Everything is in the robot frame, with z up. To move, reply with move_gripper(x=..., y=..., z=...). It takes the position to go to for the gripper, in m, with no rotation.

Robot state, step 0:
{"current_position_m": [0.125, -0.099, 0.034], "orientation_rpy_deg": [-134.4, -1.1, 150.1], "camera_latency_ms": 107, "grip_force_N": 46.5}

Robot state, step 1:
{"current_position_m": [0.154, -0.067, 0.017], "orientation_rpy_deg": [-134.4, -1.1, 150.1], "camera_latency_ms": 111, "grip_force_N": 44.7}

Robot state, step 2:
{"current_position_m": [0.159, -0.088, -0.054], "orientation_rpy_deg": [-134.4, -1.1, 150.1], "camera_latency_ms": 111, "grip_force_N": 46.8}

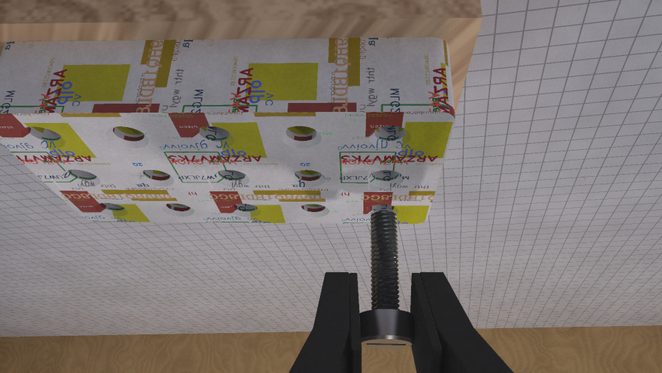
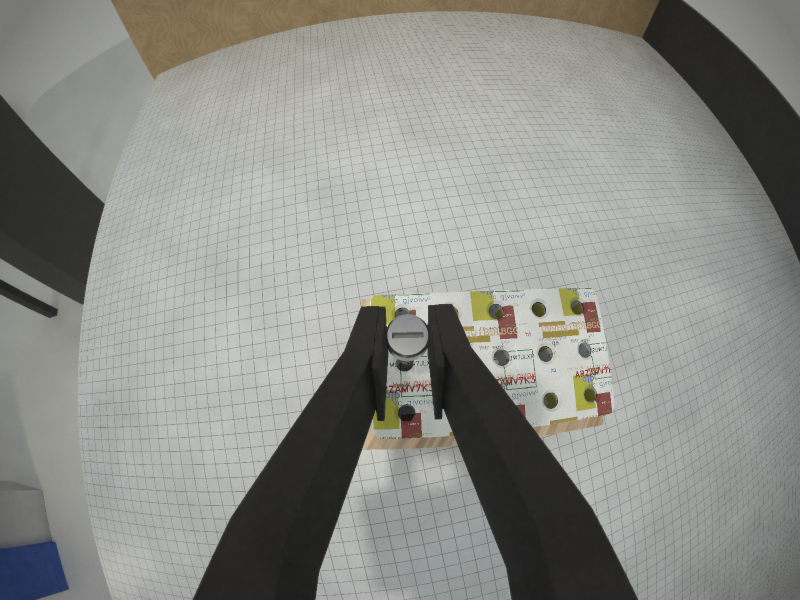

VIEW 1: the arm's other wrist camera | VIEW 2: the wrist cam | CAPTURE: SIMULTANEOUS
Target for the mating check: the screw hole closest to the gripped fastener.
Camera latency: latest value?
111 ms
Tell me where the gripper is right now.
[0.159, -0.088, -0.054]
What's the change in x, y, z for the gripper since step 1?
[0.005, -0.021, -0.071]
